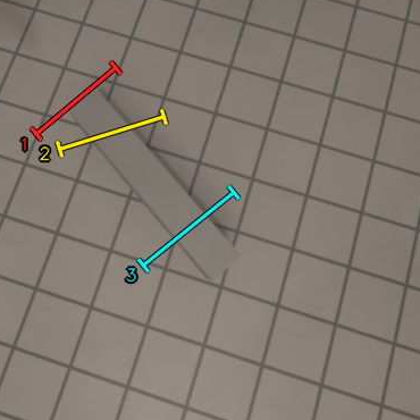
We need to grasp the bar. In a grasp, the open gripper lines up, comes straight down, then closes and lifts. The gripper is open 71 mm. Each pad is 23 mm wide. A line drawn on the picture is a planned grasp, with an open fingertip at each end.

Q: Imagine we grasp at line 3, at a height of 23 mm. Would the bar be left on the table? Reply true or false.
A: false
